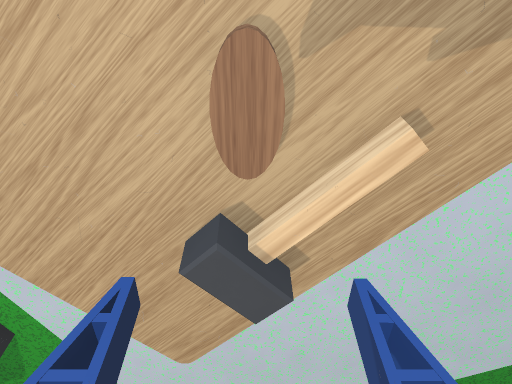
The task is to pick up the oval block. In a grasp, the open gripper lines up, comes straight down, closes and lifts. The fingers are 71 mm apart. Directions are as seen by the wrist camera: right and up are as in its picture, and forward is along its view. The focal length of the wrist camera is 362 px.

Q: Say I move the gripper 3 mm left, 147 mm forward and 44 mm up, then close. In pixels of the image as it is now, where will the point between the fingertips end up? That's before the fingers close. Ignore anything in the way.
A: (246, 177)

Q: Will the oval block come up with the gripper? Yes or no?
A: No
